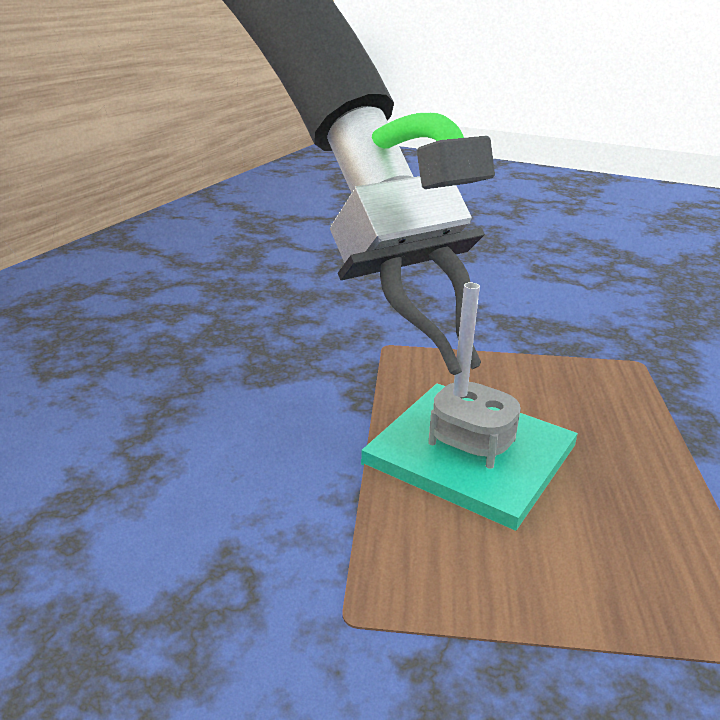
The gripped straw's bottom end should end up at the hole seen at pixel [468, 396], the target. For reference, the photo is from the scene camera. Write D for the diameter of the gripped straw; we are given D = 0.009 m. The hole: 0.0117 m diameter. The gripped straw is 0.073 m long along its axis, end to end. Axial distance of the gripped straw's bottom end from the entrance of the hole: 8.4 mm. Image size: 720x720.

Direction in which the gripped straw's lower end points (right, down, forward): [-0.02, 0.87, 0.50]
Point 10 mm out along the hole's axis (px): (469, 383)
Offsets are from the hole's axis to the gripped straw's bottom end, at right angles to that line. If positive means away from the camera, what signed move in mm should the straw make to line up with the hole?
+11.0 mm
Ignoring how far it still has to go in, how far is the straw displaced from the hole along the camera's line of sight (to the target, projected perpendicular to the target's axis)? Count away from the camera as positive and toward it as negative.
-11.0 mm
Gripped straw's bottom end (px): (460, 393)
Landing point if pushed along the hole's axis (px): (458, 404)
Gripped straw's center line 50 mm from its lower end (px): (467, 322)
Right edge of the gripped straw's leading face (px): (467, 394)
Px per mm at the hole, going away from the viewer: 0.8
